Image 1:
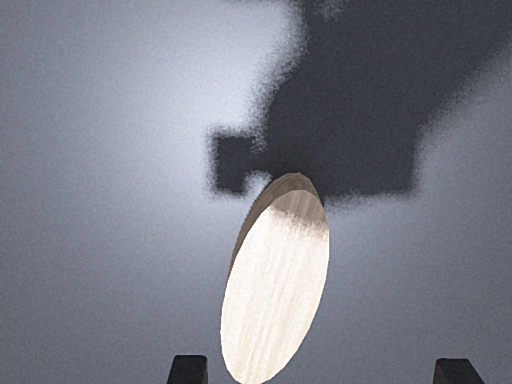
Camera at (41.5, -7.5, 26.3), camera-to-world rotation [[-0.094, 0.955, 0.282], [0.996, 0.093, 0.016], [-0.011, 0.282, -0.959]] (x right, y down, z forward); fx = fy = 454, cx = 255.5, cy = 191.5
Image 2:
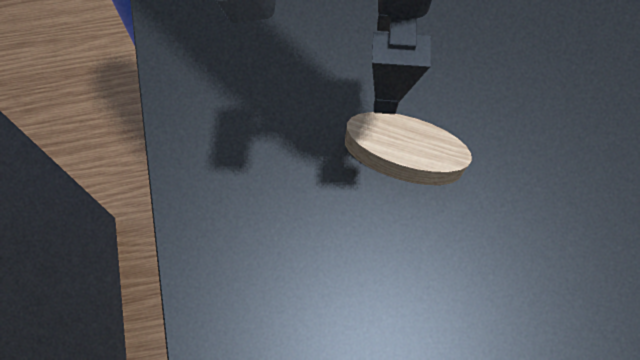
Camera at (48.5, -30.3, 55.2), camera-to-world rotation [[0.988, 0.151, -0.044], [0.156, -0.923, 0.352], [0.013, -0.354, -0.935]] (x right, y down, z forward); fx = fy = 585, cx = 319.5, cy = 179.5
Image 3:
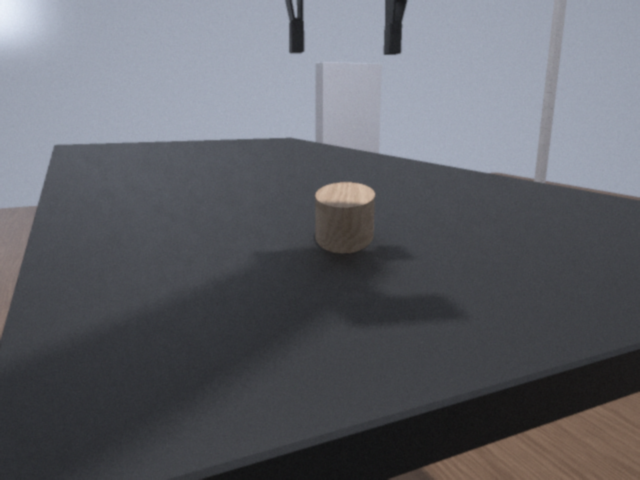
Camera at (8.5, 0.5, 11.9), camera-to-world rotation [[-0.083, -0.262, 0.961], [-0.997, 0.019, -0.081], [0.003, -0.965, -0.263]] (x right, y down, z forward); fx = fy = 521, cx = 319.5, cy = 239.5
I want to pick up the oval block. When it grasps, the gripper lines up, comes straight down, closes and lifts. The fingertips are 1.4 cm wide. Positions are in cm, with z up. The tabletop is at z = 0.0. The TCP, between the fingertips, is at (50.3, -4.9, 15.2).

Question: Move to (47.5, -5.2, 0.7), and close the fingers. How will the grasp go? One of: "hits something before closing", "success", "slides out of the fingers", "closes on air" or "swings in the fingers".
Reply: slides out of the fingers

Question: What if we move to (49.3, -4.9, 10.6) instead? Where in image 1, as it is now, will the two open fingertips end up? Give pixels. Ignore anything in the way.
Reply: (223, 274) and (394, 276)

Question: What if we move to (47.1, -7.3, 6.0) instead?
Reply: (183, 182) and (323, 183)
